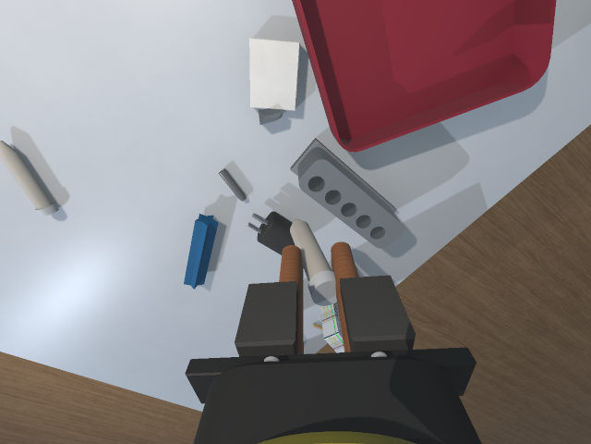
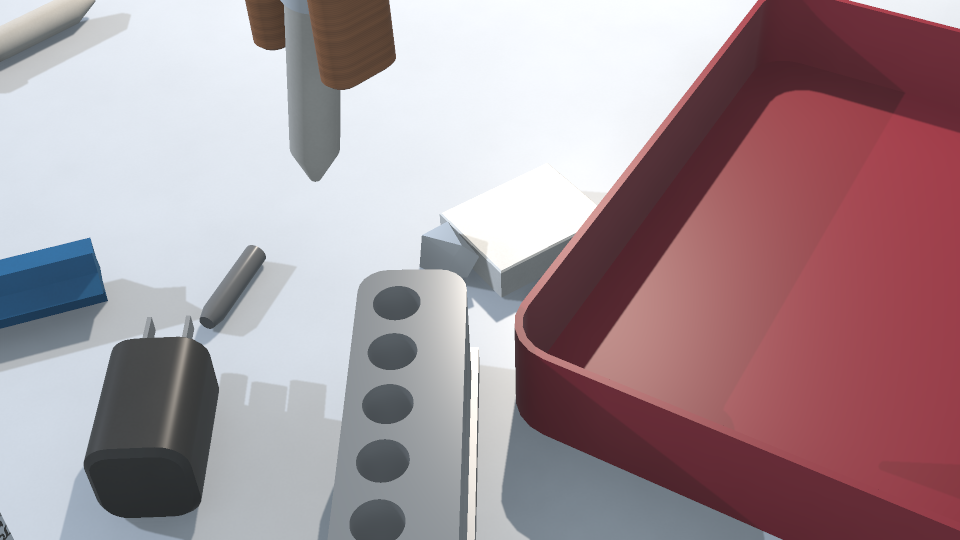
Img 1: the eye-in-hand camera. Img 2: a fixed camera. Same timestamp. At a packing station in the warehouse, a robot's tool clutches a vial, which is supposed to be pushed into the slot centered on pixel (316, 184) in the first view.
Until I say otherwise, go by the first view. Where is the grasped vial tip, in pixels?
(295, 220)

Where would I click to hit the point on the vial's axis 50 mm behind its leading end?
(314, 263)

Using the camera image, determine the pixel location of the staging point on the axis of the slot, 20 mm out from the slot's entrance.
(318, 193)

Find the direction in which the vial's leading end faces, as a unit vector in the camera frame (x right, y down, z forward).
[-0.21, -0.48, 0.85]

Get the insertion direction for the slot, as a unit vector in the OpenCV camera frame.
[-0.02, -0.50, 0.86]

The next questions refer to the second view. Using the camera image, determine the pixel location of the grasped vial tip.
(315, 177)

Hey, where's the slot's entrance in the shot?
(396, 302)

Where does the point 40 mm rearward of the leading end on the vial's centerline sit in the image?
(313, 73)

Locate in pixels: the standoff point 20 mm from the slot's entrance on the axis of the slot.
(391, 254)

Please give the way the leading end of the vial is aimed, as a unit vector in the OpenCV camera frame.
[-0.09, 0.61, 0.79]

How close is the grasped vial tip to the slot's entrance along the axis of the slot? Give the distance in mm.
43.4 mm

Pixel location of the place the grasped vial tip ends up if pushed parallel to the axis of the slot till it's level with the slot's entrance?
(332, 286)

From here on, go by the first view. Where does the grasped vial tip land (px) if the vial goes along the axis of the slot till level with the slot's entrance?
(294, 195)

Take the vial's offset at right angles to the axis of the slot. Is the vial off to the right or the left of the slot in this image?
The left

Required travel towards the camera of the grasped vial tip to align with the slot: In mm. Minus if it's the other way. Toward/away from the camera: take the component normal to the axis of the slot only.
7.9

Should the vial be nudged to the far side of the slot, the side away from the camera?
No

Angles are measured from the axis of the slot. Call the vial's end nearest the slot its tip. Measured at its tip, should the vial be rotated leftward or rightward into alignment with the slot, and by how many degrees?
Rightward, 11°

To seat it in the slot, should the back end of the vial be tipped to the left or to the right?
left
